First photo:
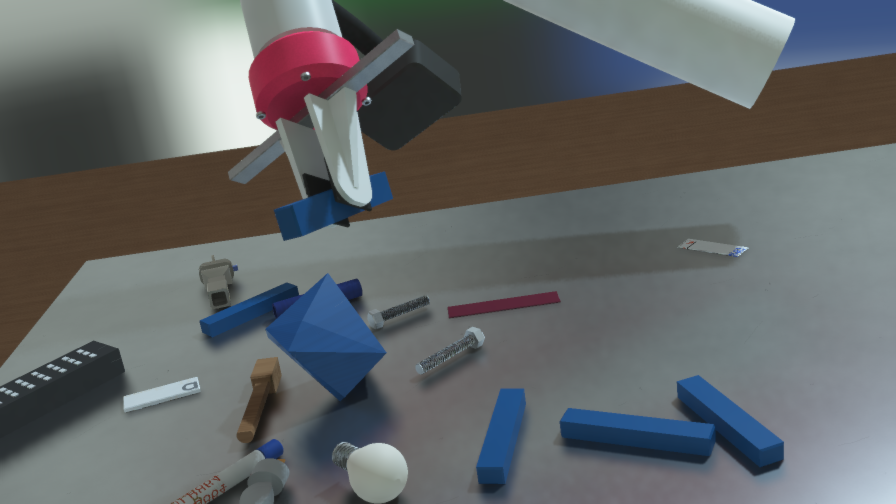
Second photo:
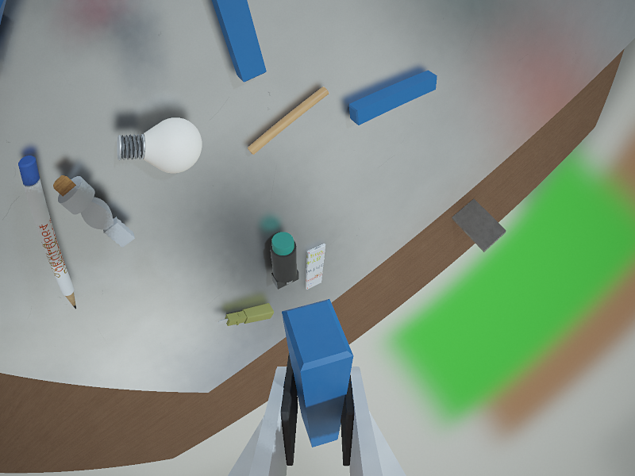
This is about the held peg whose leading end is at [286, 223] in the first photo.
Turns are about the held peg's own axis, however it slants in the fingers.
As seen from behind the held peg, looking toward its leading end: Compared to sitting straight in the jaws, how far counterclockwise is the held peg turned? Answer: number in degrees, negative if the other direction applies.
18

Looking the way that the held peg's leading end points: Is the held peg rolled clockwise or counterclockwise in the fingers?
counterclockwise

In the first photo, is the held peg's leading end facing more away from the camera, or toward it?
toward

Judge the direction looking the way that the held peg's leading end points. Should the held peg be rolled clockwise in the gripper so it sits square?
yes
